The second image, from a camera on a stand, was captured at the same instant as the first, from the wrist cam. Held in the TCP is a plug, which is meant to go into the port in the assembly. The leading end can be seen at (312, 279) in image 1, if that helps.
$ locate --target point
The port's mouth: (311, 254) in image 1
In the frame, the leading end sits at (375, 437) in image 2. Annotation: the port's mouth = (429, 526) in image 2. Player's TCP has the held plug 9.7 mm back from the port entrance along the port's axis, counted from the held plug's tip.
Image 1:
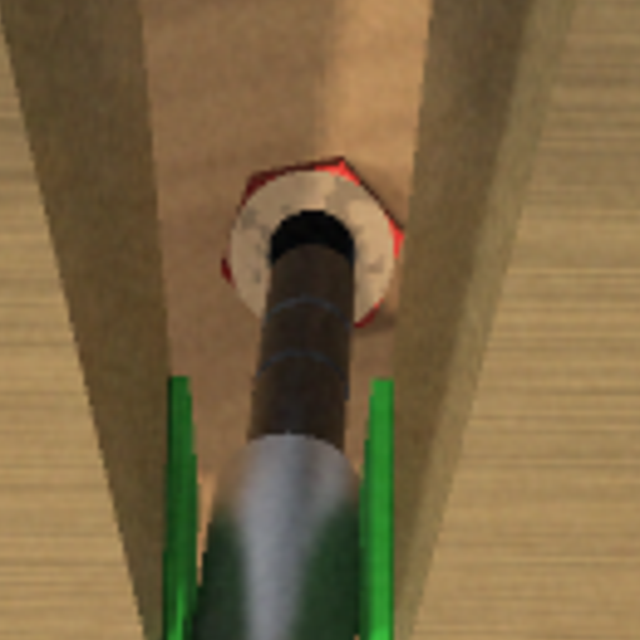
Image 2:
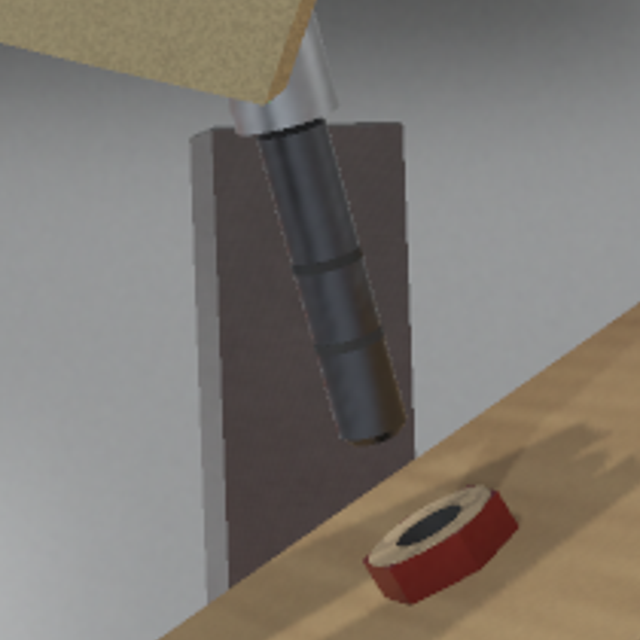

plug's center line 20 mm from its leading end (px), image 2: (317, 227)
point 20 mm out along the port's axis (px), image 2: (318, 340)
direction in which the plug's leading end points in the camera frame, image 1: [0.06, -0.65, 0.76]
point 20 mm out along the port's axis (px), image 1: (314, 310)
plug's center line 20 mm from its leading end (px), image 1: (297, 418)
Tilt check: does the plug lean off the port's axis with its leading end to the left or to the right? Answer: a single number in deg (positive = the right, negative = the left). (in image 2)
-15
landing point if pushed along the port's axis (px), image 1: (311, 254)
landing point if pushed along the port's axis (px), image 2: (429, 526)
